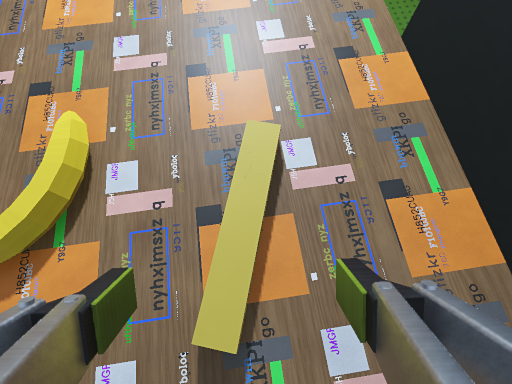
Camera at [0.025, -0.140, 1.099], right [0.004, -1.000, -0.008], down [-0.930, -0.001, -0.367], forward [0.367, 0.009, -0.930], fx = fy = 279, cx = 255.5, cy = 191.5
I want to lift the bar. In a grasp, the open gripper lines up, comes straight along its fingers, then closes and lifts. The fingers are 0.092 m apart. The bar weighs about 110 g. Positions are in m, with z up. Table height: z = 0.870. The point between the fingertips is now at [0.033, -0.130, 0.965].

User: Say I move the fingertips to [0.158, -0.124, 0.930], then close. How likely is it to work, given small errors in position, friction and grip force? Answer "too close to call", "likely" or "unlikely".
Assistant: unlikely
